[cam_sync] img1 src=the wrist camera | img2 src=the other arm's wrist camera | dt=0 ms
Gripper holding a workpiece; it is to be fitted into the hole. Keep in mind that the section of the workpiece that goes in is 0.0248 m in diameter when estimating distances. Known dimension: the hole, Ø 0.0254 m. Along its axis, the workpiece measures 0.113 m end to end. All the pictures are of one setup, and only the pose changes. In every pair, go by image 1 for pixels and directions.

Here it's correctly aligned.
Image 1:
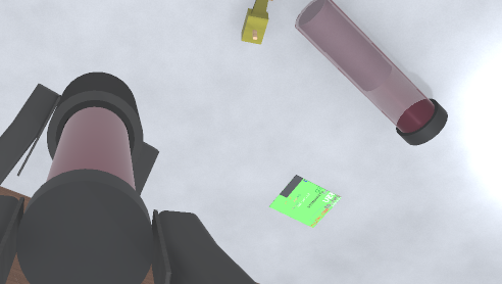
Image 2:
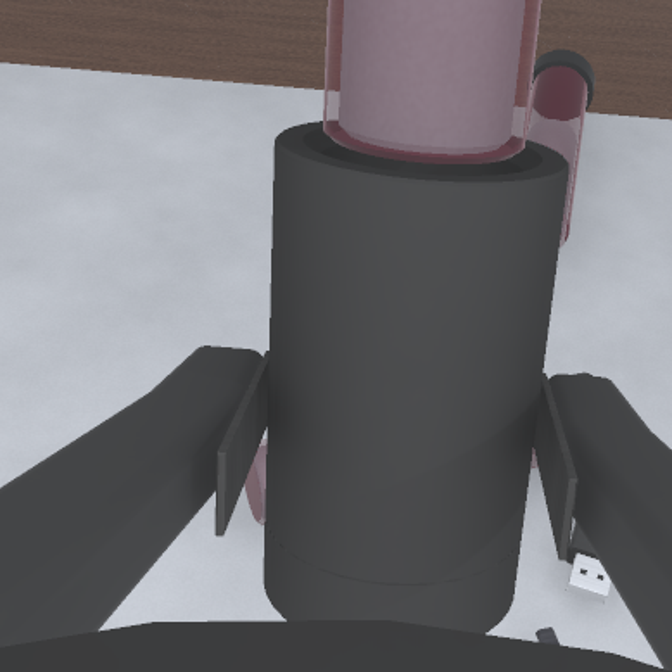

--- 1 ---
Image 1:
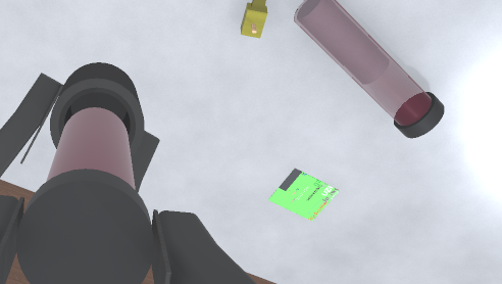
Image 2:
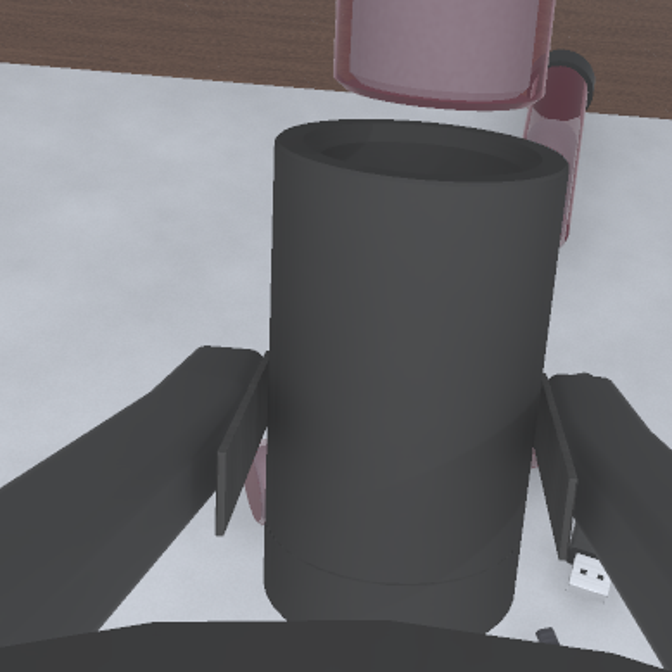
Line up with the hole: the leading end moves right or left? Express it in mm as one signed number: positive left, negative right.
-1
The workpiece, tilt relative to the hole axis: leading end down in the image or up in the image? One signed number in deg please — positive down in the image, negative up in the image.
0
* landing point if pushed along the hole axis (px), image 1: [95, 136]

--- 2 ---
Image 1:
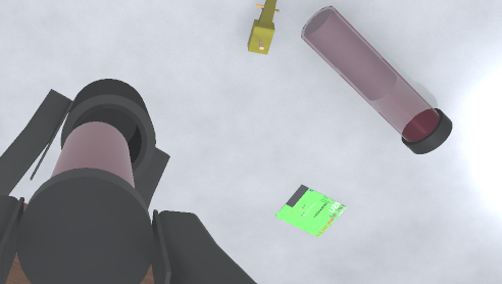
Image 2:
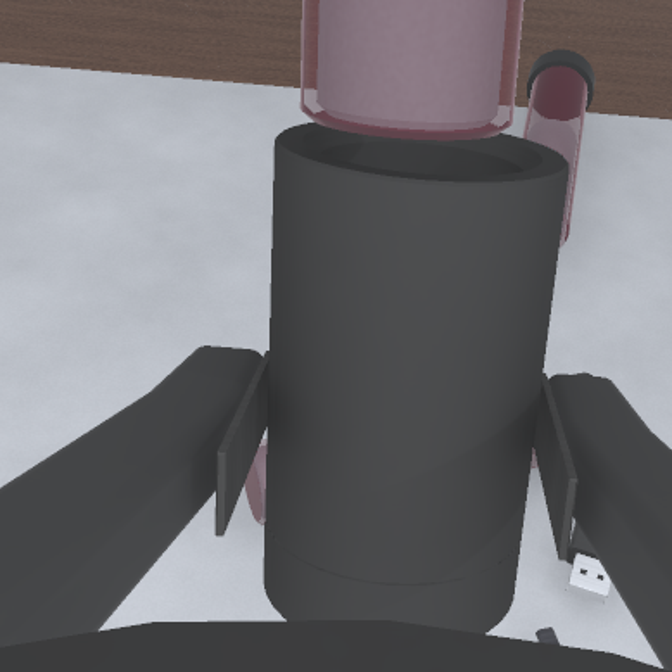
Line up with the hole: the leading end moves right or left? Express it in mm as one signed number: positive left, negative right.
-5
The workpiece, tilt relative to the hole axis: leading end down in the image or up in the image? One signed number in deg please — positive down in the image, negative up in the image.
2
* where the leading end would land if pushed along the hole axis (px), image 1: [96, 152]

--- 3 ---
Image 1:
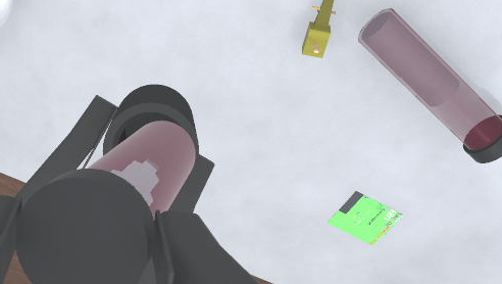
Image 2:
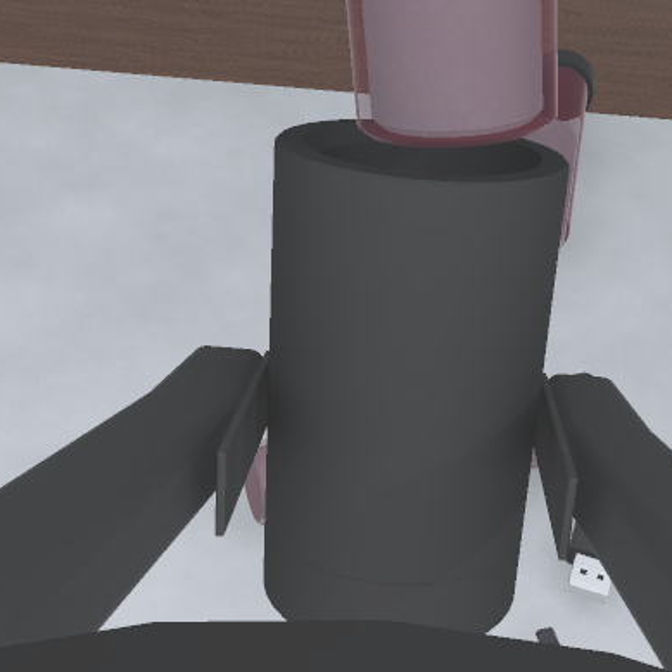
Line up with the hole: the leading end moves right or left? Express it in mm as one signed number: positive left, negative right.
4
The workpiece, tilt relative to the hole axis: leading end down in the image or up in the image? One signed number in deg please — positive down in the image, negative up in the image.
2
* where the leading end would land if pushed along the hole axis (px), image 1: [162, 152]

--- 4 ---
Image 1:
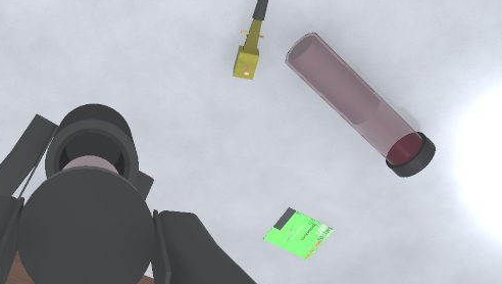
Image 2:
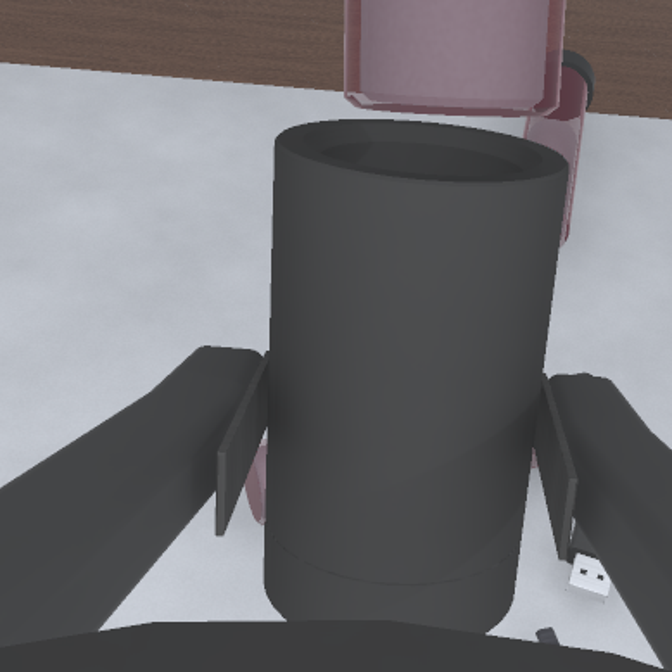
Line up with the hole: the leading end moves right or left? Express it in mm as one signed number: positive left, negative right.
-1
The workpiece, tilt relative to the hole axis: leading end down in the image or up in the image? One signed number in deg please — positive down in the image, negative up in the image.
7
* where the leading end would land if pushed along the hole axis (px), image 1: [89, 185]

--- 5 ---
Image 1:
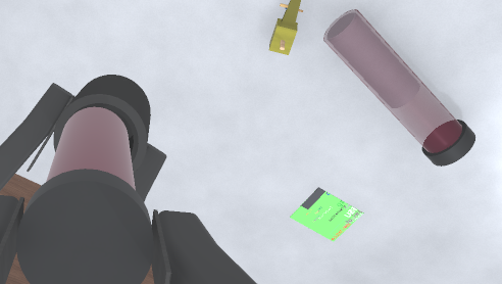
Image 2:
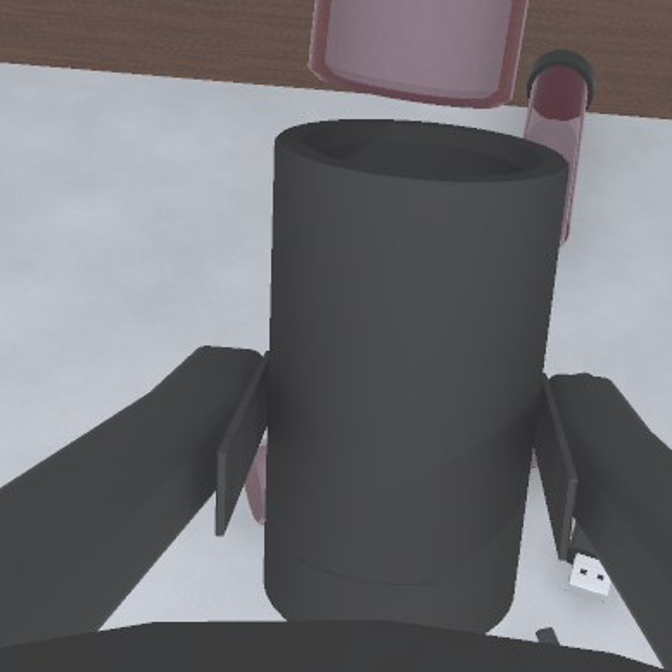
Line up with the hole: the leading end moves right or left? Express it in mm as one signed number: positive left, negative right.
-1
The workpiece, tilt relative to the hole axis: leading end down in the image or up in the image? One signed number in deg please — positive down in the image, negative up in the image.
0
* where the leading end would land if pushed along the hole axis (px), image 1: [96, 136]
